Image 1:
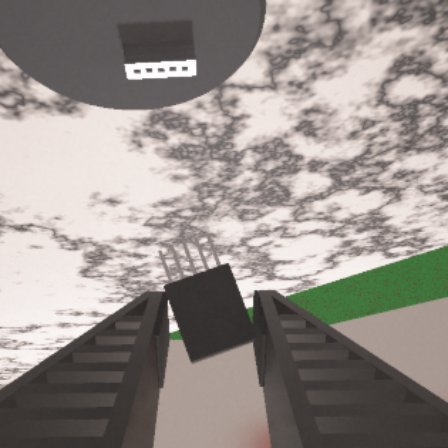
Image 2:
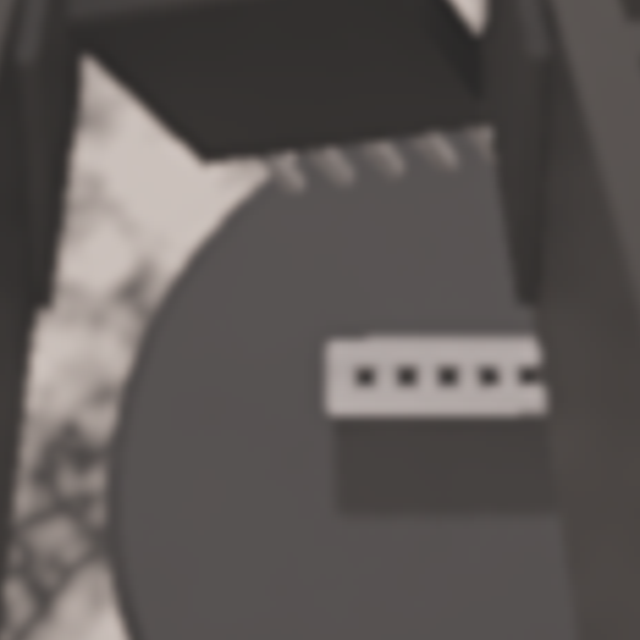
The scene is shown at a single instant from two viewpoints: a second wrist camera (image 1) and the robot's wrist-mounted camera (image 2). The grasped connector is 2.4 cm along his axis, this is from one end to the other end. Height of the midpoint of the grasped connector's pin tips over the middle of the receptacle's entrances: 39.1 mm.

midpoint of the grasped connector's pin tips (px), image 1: (183, 242)
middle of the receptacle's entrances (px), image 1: (161, 70)
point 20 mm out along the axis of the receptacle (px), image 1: (167, 157)
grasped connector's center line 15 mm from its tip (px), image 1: (209, 311)
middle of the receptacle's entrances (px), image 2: (447, 376)
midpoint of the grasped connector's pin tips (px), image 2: (395, 170)
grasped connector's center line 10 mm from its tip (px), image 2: (327, 91)
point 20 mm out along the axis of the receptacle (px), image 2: (442, 275)
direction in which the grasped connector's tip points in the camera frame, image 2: [0.33, 0.38, 0.87]
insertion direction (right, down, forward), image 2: [0.07, 0.39, 0.92]
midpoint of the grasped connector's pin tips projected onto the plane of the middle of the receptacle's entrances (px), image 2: (417, 392)
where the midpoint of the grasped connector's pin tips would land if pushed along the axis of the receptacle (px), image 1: (169, 66)
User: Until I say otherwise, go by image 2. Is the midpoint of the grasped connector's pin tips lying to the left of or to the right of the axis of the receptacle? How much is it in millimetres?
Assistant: 2.0 mm left
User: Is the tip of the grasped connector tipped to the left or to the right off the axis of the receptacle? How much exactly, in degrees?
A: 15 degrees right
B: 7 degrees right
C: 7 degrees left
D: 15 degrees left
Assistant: A
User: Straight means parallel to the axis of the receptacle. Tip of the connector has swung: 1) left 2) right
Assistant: 2
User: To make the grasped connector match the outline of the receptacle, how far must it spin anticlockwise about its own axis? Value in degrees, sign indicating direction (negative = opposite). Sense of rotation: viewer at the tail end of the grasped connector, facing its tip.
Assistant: -1
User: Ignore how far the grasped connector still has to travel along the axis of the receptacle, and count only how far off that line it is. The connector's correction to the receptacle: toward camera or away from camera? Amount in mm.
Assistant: Away from camera, 0.9 mm.
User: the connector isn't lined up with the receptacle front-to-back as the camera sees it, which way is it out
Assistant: forward, toward the camera
